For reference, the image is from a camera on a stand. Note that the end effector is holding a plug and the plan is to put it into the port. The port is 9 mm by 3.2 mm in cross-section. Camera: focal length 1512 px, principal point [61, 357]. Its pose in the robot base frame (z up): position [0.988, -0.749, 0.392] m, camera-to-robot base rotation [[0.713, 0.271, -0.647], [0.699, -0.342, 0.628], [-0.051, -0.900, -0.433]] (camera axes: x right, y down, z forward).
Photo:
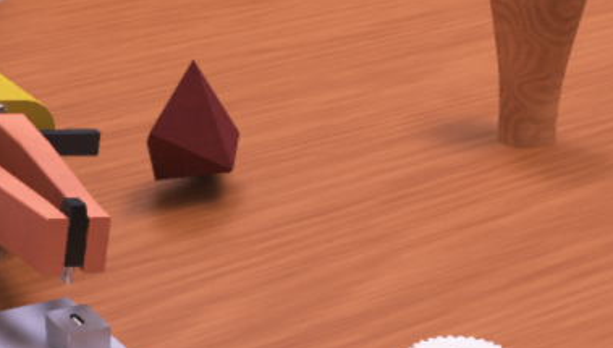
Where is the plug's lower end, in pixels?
[65, 280]
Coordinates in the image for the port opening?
[77, 319]
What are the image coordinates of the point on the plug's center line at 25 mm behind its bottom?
[73, 211]
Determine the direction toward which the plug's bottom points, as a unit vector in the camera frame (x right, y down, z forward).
[-0.11, 0.91, 0.40]
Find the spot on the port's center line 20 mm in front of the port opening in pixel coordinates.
[74, 264]
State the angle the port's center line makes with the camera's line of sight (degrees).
66°
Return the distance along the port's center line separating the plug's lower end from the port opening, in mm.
11.1 mm
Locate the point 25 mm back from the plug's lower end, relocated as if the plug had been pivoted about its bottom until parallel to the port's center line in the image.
[61, 212]
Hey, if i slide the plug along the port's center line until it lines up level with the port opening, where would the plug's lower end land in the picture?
[67, 310]
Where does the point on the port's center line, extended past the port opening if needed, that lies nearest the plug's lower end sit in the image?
[75, 289]
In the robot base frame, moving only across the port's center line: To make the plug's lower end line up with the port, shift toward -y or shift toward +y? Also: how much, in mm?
-y, 3.1 mm
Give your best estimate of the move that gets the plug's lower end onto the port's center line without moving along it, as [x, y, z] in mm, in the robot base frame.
[7.7, -3.1, 0.0]
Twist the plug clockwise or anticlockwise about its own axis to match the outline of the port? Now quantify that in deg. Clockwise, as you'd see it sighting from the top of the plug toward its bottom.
Hard to tell from this view: somewhere between 23° clockwise and 9° anticlockwise. A closer look or another angle would help.
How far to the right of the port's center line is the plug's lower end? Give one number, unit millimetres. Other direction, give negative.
-3.3
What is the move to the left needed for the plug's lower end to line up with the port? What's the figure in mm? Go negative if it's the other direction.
-3.3
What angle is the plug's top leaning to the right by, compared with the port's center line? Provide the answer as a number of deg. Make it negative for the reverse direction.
+9
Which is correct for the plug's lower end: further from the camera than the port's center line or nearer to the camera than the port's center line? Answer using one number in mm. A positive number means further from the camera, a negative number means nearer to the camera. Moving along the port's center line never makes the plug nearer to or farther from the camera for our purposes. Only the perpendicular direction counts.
+7.6
